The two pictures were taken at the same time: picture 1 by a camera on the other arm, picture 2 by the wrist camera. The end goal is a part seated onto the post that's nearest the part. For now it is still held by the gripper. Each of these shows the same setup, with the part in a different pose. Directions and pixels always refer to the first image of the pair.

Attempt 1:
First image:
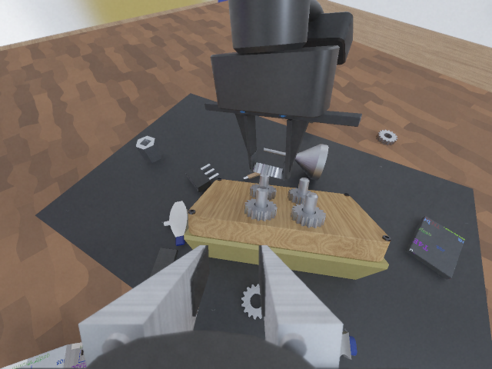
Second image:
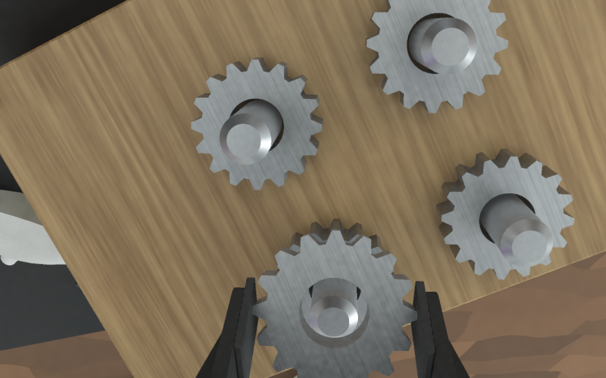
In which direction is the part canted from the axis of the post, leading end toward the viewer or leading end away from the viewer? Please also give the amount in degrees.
toward, 16°
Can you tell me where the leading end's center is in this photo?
(268, 175)
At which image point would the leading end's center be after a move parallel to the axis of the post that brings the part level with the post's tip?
(267, 185)
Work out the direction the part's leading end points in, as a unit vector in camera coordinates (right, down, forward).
[-0.25, 0.96, 0.10]
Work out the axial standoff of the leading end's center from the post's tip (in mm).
10.1 mm

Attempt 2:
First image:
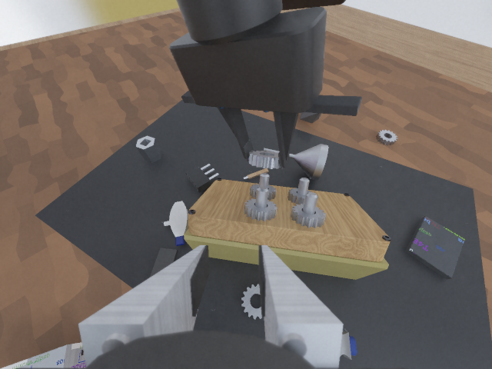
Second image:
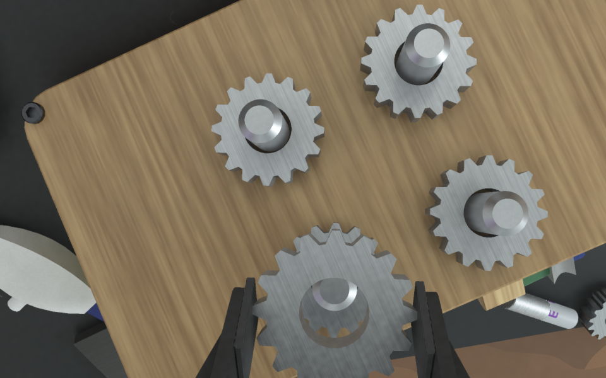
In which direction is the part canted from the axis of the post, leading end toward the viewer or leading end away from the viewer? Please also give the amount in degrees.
0°
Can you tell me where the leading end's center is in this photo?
(265, 164)
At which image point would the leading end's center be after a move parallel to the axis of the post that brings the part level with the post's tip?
(263, 187)
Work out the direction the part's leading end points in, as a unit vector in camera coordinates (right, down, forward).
[-0.09, 0.93, 0.35]
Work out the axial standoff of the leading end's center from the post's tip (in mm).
23.1 mm

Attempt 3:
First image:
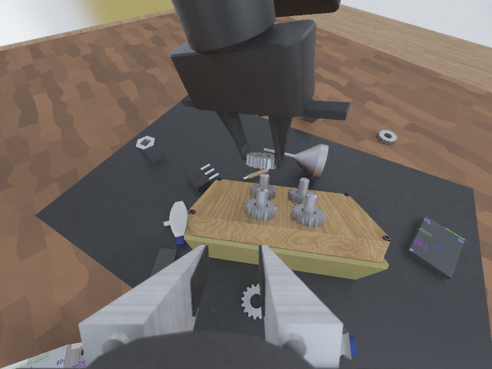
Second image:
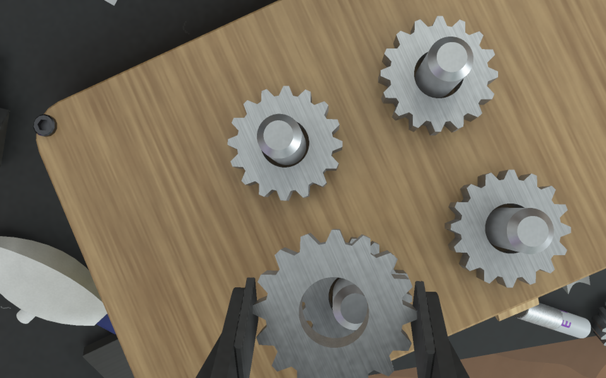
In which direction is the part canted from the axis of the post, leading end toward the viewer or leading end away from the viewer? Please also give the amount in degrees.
toward, 1°
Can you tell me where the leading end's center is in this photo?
(262, 165)
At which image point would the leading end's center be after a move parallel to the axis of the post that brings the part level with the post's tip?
(260, 185)
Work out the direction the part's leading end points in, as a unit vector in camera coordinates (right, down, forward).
[-0.08, 0.94, 0.33]
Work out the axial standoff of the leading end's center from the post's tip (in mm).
20.4 mm

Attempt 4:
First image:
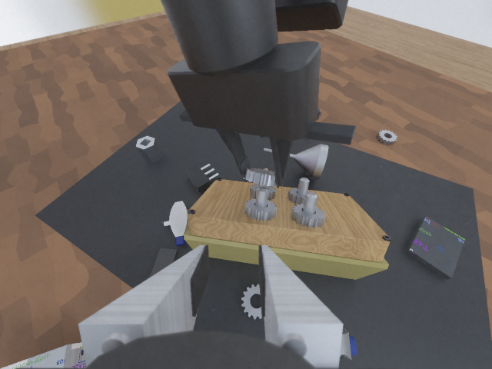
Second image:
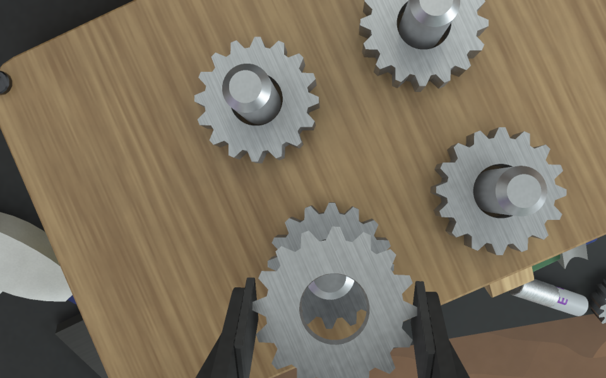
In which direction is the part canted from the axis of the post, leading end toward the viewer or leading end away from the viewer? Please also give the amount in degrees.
toward, 7°
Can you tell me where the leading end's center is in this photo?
(262, 181)
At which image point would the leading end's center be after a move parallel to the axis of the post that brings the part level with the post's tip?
(261, 189)
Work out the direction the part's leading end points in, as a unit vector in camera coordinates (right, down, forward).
[-0.17, 0.96, 0.23]
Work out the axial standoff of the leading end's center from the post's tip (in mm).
7.9 mm

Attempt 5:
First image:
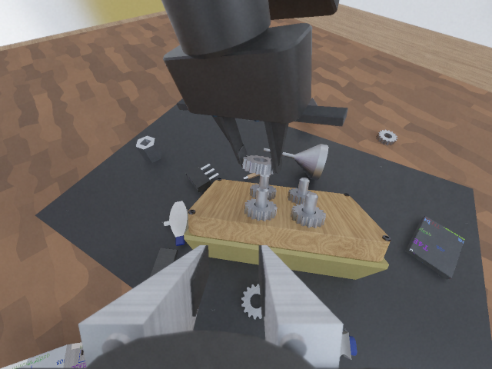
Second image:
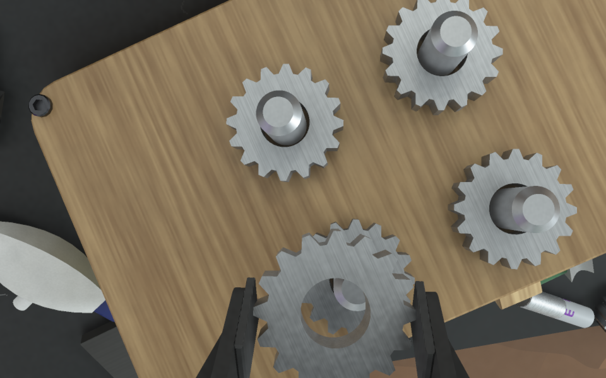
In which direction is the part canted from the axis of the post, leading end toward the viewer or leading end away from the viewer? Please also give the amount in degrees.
away, 2°
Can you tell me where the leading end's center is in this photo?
(259, 169)
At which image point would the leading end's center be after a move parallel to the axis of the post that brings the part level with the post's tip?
(257, 186)
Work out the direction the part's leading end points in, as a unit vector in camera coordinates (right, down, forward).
[-0.13, 0.92, 0.38]
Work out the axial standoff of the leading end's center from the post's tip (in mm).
17.1 mm
